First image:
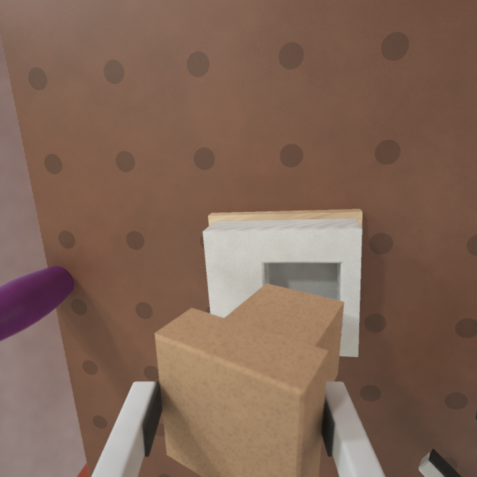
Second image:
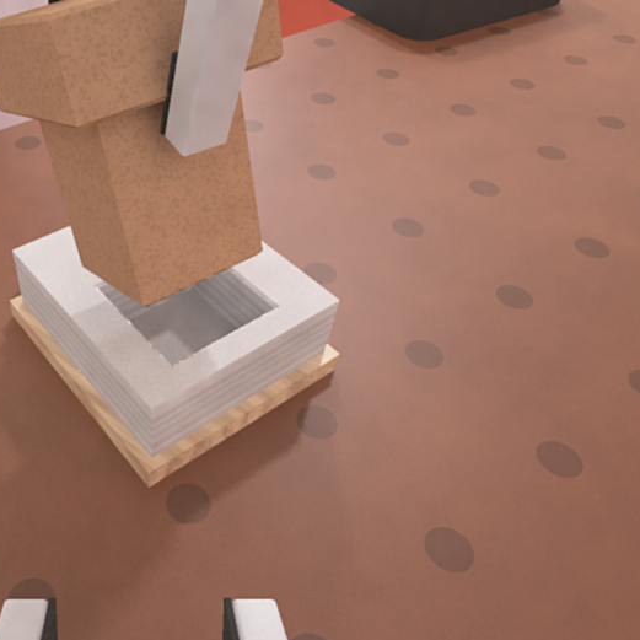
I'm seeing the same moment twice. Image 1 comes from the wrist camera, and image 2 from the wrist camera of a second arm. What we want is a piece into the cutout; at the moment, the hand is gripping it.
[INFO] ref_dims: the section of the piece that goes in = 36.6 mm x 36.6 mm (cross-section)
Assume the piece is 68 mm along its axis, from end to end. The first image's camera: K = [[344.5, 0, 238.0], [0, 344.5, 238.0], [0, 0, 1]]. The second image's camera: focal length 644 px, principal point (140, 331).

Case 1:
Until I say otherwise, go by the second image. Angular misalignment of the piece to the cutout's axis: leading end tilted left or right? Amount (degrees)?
right, 13.2°
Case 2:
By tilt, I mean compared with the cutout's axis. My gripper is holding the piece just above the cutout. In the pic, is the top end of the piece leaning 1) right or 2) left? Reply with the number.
2
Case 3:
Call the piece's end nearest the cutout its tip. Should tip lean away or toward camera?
away
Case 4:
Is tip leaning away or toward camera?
toward
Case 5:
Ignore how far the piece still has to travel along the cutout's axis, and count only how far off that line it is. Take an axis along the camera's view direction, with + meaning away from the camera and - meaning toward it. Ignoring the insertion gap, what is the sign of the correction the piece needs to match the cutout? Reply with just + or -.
+
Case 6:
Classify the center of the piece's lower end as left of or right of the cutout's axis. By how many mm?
left, 4.9 mm
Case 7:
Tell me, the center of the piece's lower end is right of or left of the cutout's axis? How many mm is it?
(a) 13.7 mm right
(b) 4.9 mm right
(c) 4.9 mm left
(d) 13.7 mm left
c
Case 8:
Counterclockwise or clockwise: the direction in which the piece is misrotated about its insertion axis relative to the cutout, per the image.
clockwise
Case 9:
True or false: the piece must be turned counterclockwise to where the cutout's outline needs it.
True
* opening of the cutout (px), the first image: (302, 298)
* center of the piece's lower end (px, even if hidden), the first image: (302, 326)
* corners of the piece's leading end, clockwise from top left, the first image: (269, 285), (341, 302), (336, 369), (268, 346)
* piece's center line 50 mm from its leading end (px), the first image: (249, 394)
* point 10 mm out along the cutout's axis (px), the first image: (301, 307)
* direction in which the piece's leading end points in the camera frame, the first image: [0.52, -0.27, 0.81]
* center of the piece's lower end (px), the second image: (169, 262)
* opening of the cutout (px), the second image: (184, 295)
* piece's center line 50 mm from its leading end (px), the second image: (126, 73)
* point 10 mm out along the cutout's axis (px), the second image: (186, 270)
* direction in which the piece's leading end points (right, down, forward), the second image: [0.22, 0.84, 0.49]
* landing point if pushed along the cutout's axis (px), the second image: (167, 305)
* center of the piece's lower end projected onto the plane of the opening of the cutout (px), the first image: (302, 310)
